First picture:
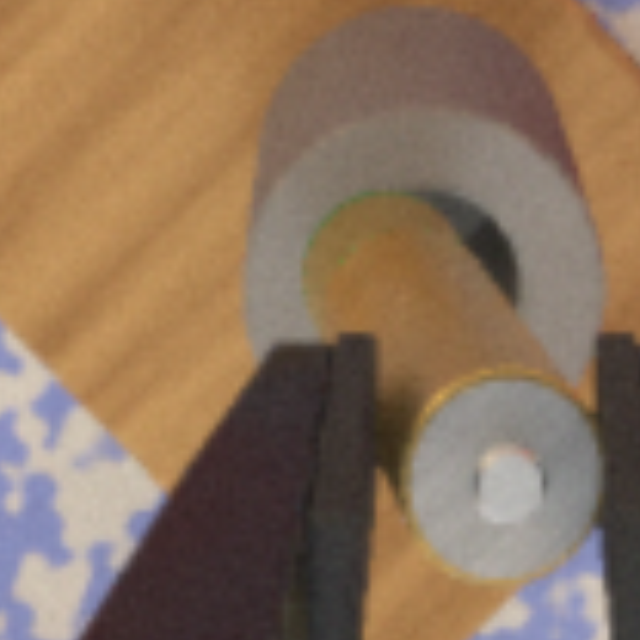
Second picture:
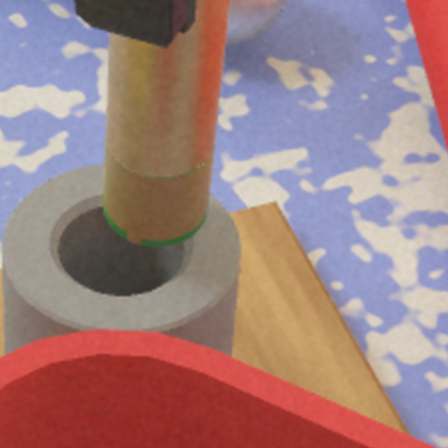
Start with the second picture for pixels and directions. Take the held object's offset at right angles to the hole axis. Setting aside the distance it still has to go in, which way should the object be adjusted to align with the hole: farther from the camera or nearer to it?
Nearer
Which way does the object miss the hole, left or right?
right
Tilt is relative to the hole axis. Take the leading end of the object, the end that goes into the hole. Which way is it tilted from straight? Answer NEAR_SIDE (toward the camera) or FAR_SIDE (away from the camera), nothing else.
FAR_SIDE
